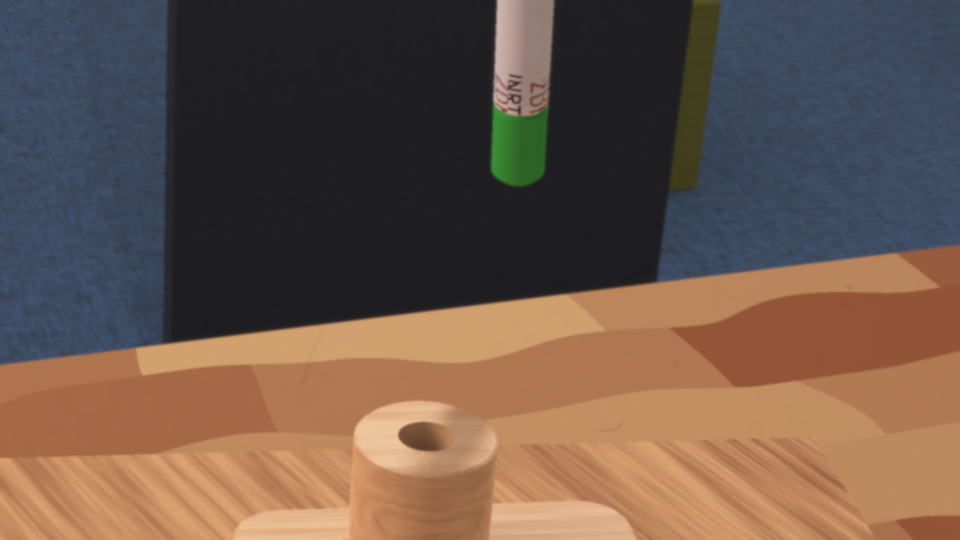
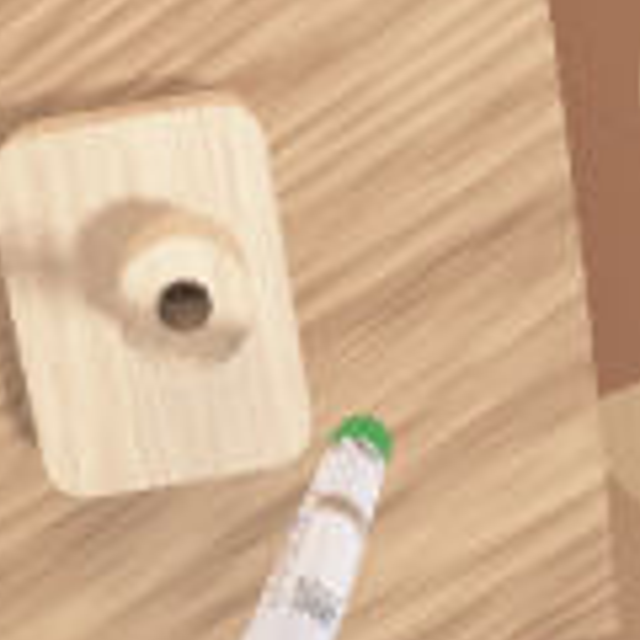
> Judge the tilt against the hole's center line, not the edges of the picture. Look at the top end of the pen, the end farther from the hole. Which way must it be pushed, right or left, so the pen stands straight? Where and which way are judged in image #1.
Right
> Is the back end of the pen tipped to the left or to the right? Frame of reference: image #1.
left
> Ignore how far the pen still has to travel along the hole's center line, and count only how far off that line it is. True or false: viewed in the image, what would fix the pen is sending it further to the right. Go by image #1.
False
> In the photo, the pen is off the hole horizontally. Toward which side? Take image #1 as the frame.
The right side
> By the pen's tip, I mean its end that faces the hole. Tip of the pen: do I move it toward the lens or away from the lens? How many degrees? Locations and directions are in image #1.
Toward the lens, 12°
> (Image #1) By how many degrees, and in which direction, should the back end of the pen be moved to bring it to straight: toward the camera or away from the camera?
12°, away from the camera
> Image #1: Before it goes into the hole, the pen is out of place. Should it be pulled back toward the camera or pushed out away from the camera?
Pulled back
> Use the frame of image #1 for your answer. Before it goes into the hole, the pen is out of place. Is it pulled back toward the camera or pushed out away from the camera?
Pushed out
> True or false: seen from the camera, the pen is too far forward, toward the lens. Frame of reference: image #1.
False
